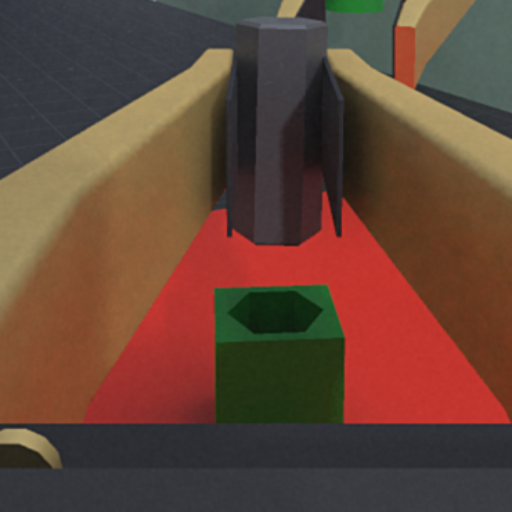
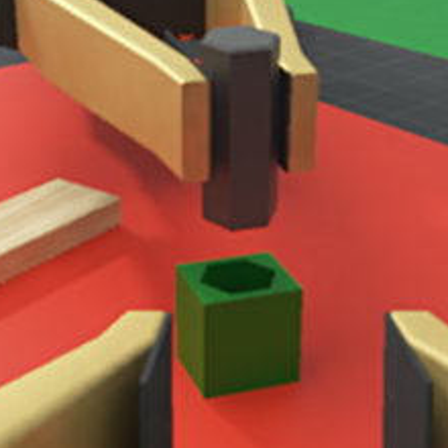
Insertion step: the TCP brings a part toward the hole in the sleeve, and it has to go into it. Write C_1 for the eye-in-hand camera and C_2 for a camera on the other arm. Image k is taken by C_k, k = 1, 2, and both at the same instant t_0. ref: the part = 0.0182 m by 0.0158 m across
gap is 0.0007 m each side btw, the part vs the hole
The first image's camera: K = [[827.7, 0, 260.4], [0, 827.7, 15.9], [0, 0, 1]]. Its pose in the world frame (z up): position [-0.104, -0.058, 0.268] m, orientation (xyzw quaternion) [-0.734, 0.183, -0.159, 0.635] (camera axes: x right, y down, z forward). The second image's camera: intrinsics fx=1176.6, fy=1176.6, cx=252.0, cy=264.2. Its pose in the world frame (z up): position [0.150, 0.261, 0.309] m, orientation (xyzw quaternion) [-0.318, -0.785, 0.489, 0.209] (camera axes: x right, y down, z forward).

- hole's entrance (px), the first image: (275, 311)
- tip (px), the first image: (276, 232)
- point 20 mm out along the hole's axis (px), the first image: (275, 217)
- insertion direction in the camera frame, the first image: [0.00, 0.99, 0.14]
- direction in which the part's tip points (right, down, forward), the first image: [-0.02, 1.00, 0.10]
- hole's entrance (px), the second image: (238, 276)
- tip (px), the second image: (240, 216)
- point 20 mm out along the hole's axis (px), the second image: (239, 199)
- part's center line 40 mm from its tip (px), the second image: (240, 50)
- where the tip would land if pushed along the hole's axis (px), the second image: (239, 279)
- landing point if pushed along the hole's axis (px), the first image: (276, 307)
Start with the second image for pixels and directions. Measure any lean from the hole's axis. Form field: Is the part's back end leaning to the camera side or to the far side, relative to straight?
The back end leans 3° to the camera side.
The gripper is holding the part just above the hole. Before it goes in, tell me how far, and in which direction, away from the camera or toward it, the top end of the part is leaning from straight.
3 degrees, toward the camera
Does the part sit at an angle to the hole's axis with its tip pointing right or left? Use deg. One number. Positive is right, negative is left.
+1
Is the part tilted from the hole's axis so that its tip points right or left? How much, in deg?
right, 1 degree
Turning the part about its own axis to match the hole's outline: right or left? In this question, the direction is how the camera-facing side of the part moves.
right
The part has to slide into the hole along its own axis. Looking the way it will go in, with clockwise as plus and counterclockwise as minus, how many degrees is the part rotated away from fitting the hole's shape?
+4°
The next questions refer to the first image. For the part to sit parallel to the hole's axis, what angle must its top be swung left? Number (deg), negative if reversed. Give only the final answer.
+1
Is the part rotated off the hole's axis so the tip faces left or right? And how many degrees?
left, 1 degree
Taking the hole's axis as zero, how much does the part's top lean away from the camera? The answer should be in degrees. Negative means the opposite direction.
+3
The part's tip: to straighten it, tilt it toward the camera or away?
Away, by 3°.
